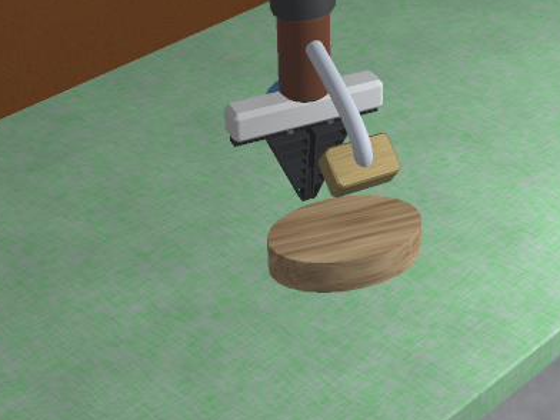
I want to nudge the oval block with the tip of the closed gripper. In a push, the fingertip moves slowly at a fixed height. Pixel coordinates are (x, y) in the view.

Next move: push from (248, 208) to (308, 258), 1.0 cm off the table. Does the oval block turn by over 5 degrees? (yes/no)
yes
